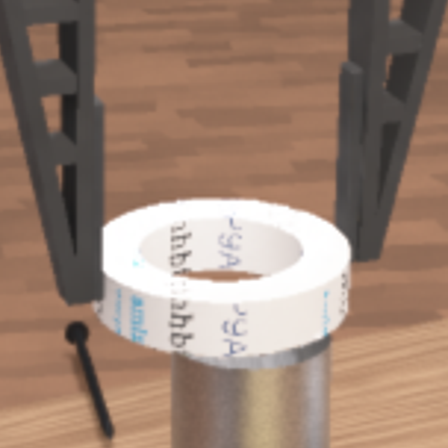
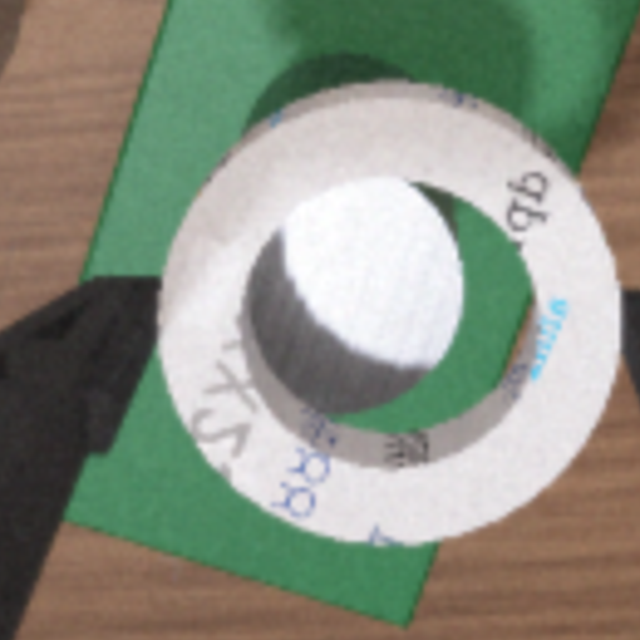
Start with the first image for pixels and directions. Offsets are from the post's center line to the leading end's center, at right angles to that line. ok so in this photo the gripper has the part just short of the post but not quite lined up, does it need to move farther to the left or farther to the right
farther to the right

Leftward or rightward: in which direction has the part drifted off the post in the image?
Leftward

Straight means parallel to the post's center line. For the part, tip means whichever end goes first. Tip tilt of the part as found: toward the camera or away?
As found, the tip is tilted 2° away from the camera.

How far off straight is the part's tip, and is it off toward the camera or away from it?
2°, away from the camera

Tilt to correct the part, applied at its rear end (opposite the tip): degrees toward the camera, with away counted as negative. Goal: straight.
-2°

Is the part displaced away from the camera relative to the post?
No

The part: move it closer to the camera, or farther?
Farther
